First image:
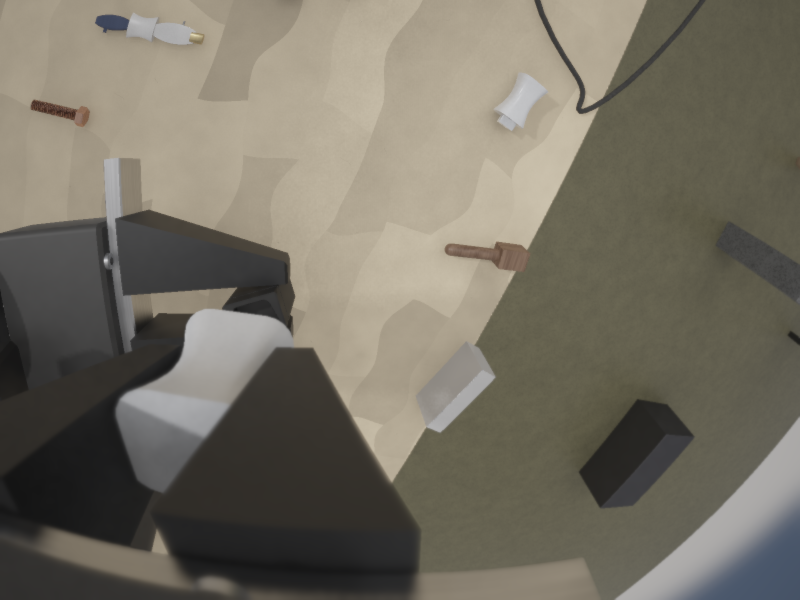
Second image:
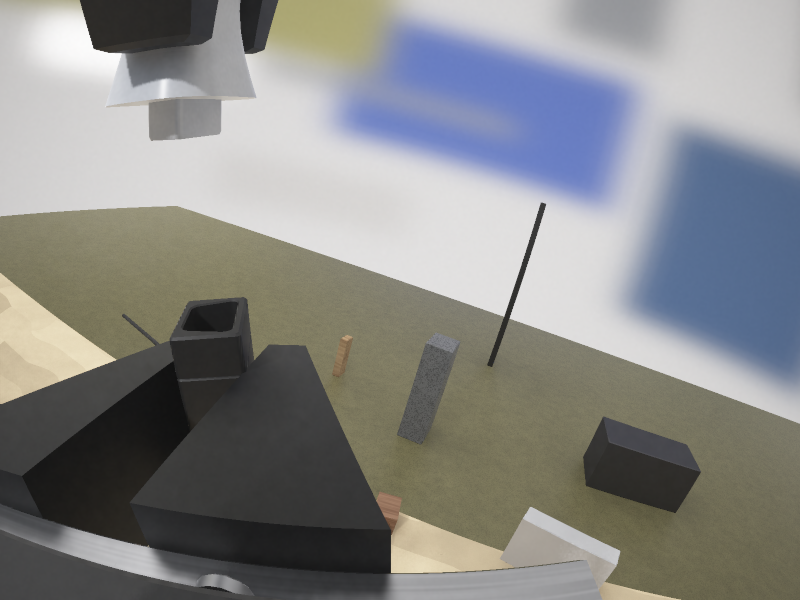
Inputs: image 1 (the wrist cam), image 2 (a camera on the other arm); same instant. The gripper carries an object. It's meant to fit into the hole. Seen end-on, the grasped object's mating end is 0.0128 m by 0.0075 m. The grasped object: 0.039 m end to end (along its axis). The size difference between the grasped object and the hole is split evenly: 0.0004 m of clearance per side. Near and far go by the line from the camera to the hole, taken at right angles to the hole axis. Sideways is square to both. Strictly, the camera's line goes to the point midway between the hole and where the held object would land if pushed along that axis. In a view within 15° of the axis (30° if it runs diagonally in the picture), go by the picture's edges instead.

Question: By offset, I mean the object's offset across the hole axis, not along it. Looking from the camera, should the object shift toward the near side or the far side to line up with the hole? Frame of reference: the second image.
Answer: Near side

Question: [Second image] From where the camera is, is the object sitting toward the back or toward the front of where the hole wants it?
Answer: back

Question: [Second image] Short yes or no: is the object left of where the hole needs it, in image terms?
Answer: Yes

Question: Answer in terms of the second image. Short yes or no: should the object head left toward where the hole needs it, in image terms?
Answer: No

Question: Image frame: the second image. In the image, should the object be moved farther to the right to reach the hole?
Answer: Yes

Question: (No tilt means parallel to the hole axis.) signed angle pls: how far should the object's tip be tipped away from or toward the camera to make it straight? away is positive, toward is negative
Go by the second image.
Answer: -3°

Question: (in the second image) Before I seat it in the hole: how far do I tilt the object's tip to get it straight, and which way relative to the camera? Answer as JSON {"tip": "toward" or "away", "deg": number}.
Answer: {"tip": "toward", "deg": 3}
